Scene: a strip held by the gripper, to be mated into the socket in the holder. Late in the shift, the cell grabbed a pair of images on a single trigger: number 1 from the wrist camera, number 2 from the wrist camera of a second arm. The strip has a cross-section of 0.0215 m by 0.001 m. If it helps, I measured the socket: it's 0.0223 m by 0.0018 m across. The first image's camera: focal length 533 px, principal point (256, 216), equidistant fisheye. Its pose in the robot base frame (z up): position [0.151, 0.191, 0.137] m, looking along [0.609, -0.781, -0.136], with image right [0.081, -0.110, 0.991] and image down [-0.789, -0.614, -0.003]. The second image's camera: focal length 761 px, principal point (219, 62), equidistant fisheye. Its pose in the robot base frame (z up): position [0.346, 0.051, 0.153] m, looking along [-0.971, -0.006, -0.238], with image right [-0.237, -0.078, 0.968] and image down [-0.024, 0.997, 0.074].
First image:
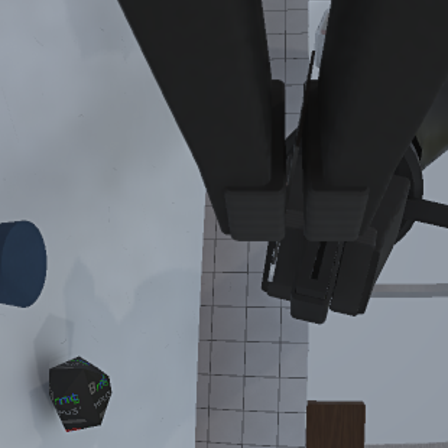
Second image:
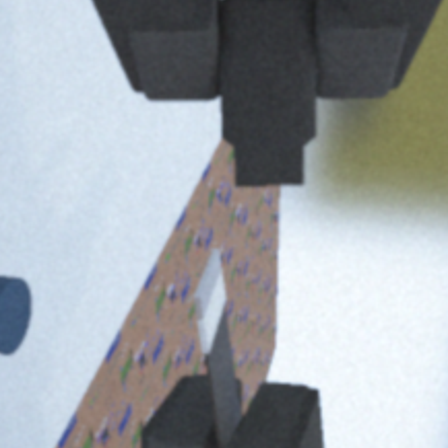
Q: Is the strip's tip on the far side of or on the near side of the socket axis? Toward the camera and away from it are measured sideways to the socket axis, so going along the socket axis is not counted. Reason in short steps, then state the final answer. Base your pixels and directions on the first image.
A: The first image: tip at (277, 241), socket at (322, 244)
The second image: tip at (207, 271), socket at (267, 159)
Let g be the gap along the axis, d the offset away from the first image's camera, and s the offset to the right in the first image
s ≈ -12.1 mm
In the first image it looks -0.7 mm out along the axis: 0.46 g + 0.88 d + 0.07 s = -0.7
In the second image it looks 18.6 mm out along the axis: 0.97 g + 0.22 d + 0.04 s = 18.6
Solving: g = 22.3 mm, d = -11.5 mm
Final answer: Near side
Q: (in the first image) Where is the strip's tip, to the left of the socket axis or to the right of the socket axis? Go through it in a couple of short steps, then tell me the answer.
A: Tip at (277, 241), socket at (322, 244)
Gap along the axis ≈ 22.2 mm
Pushed straight in, it lands at (278, 278)
Its miss has a component of 42.1 px left
Scale that way ≈ 3.49 px/mm
Offset = 42.1 / 3.49 = 12.1 mm
Final answer: Left
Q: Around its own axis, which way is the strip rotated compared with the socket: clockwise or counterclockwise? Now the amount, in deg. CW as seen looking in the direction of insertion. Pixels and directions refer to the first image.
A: Counterclockwise, 5°
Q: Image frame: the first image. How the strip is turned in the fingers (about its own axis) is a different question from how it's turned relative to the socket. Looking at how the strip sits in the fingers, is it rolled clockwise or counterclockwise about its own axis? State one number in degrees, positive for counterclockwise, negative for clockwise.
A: -9
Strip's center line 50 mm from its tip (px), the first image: (303, 107)
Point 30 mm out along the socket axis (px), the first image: (330, 187)
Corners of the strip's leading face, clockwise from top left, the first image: (282, 204), (286, 204), (272, 281), (267, 281)
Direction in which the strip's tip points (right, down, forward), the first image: [-0.05, 0.48, 0.87]
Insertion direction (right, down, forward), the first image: [0.05, 0.51, 0.86]
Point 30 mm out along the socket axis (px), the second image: (268, 348)
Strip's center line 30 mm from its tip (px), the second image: (229, 420)
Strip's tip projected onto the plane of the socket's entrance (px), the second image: (203, 141)
